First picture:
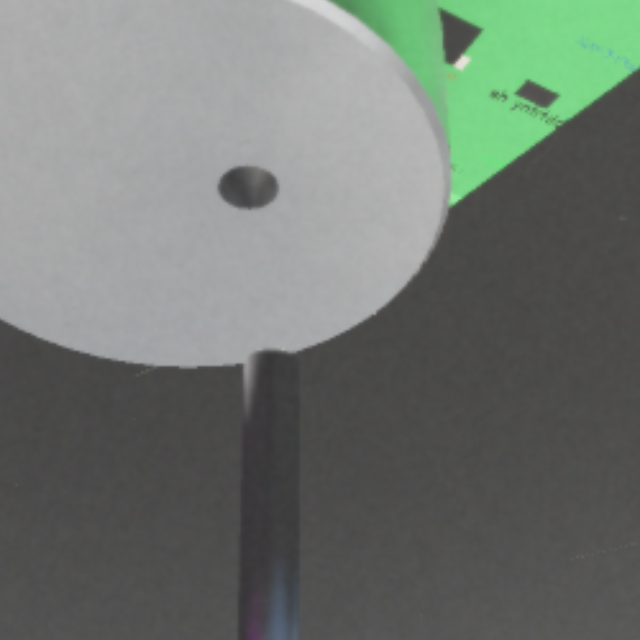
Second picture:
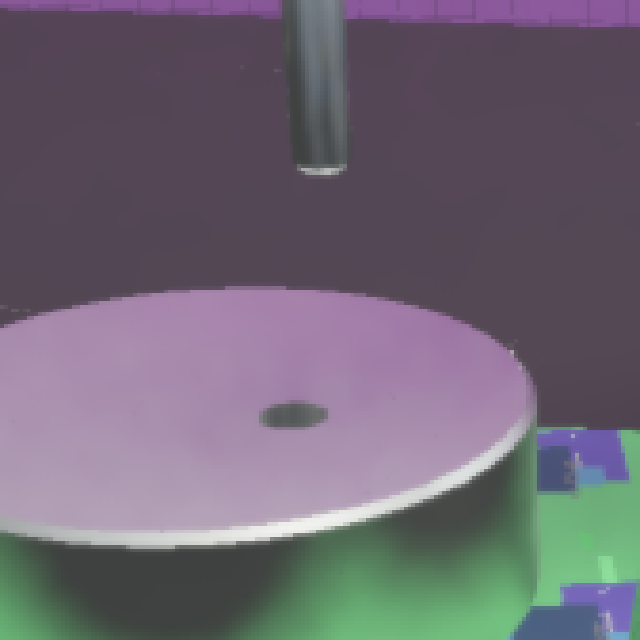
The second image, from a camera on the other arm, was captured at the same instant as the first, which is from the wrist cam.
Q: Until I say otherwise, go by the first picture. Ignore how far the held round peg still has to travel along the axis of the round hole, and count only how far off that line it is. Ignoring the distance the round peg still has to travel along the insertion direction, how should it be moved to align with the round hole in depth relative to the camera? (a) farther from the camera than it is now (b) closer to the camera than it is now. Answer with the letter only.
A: a
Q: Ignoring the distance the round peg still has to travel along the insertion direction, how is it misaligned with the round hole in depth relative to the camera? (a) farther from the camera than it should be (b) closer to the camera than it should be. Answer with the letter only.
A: b
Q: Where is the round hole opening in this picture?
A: (248, 188)
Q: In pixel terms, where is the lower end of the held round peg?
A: (271, 357)
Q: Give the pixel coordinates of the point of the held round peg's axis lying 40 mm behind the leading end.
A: (268, 616)
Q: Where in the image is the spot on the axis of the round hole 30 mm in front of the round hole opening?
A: (244, 344)
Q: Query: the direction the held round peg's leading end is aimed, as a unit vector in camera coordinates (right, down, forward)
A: [0.02, -0.94, 0.35]
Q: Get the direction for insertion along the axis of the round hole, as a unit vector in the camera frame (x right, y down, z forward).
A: [0.02, -0.93, 0.36]
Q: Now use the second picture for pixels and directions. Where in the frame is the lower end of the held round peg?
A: (323, 168)
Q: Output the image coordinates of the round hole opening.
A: (293, 415)
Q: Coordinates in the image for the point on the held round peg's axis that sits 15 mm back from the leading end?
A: (315, 54)
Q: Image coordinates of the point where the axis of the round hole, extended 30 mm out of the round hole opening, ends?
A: (277, 209)
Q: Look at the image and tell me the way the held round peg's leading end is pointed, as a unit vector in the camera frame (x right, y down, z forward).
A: [0.01, 0.87, 0.49]
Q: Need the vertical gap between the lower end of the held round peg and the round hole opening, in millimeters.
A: 35.7 mm
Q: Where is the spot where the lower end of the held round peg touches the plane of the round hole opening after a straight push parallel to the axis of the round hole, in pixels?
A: (338, 417)
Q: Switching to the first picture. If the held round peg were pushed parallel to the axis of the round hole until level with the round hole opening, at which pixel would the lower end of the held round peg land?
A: (274, 165)
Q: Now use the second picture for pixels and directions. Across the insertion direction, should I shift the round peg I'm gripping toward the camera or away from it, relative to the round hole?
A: I should shift it away from the camera.
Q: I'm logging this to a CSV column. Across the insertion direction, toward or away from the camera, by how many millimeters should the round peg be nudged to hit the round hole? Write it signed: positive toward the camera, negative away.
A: -1.7
